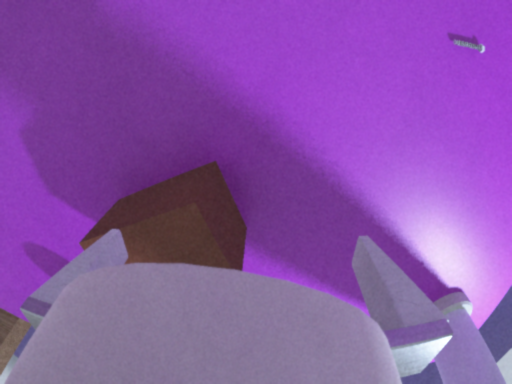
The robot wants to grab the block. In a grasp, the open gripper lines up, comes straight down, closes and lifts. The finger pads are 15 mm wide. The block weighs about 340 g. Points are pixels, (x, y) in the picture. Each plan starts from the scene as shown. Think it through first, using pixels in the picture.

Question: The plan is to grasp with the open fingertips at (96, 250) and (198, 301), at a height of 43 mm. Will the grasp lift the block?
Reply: Way in: clear.
The fingers overlap it by 22 mm from their tips.
They meet a corner or a slope.
That's too steep for friction to hold.
Answer: No.

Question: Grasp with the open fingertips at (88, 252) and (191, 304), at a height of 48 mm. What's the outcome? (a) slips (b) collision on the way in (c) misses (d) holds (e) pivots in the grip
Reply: Way in: clear.
The fingers overlap it by 17 mm from their tips.
They meet a corner or a slope.
That's too steep for friction to hold.
Answer: a

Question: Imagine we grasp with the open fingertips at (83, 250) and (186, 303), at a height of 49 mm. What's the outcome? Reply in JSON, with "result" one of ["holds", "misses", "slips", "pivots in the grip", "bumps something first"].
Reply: Way in: clear.
The fingers overlap it by 15 mm from their tips.
They meet a corner or a slope.
That's too steep for friction to hold.
Answer: {"result": "slips"}

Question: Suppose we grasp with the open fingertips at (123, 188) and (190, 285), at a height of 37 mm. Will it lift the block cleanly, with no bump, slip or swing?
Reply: Way in: clear.
The fingers overlap it by 28 mm from their tips.
Width at the pads: 61 mm
Once gripped, the pads press on it head-on.
Weight: about 340 g
Center of mass: (167, 236), 7 mm horizontally from the middle of where it's gripped
The pads can hold that.
Answer: Yes.

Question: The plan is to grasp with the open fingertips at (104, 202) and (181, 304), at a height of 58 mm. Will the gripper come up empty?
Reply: Way in: clear.
The fingers overlap it by 6 mm from their tips.
Width at the pads: 61 mm
Once gripped, the pads press on it head-on.
Weight: about 340 g
Center of mass: (167, 236), 9 mm horizontally from the middle of where it's gripped
The pads can hold that.
Answer: No.

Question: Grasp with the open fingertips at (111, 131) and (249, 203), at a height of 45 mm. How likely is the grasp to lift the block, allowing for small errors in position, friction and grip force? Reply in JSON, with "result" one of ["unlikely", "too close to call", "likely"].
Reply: Way in: clear.
The fingers overlap it by 19 mm from their tips.
They only catch its edge, so the first finger pushes it aside.
Answer: {"result": "unlikely"}
